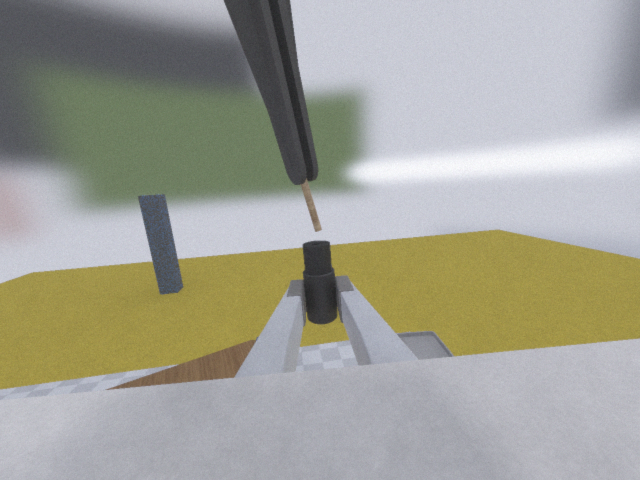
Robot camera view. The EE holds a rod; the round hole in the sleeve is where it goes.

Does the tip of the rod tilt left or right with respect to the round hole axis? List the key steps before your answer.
Tip at x=318, y=230
20 mm back along its center line: x=308, y=199
If it were straight, that would be at x=315, y=197
The difference has a component of 6.9 px left
At about 1.68 px/mm, that's 6.9 / 1.68 = 4.1 mm
Its back end leans asin(4.1 / 20) = 12° that way, so its tip points right
=> Right
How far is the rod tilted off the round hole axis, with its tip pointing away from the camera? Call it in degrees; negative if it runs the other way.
2
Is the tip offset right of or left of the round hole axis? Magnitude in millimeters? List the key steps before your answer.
Tip at x=318, y=230, round hole at x=316, y=243
Gap along the axis ≈ 7.9 mm
Pushed straight in, it lands at x=319, y=243
Its miss has a component of 3.5 px right
Scale that way ≈ 1.61 px/mm
Offset = 3.5 / 1.61 = 2.2 mm
=> Right, 2.2 mm
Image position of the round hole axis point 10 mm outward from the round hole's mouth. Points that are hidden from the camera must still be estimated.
x=314, y=227
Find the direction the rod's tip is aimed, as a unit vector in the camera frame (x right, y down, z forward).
[0.28, 0.92, 0.26]
